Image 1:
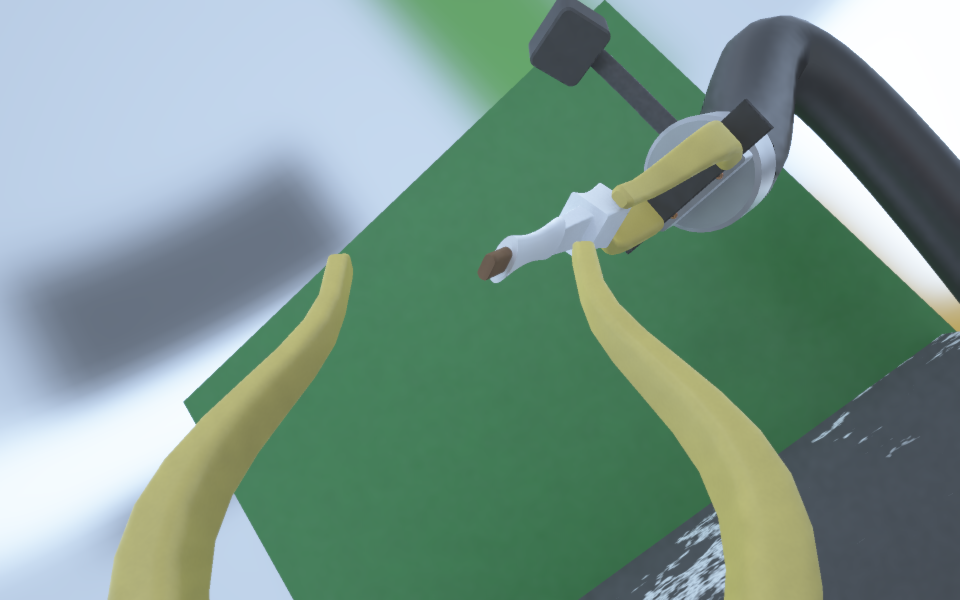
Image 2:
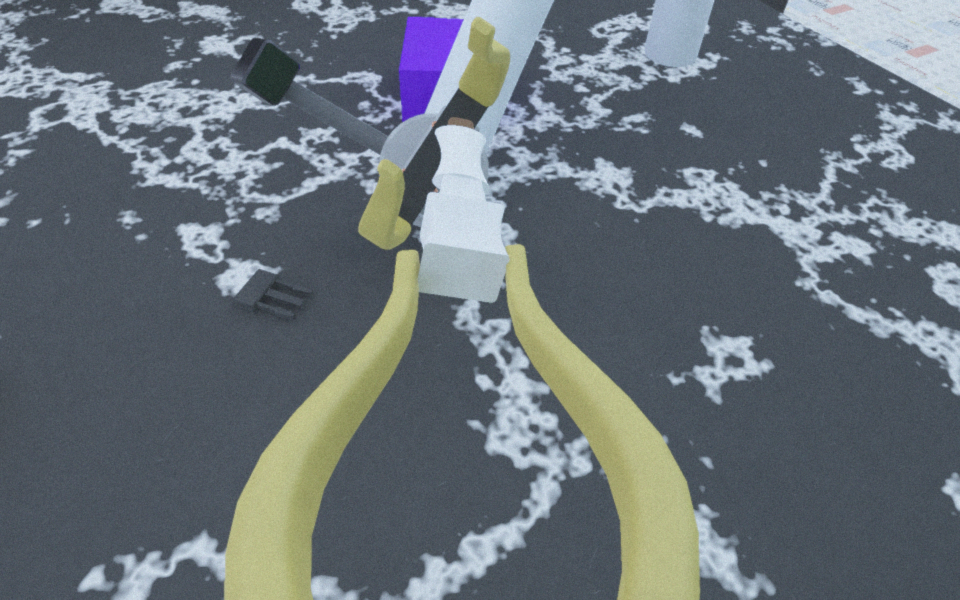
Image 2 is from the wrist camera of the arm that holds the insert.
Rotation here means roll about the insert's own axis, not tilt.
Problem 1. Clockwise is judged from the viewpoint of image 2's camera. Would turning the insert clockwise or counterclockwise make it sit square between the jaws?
Counterclockwise
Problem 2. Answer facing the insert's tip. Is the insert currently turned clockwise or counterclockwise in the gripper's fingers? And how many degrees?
Counterclockwise, 15 degrees
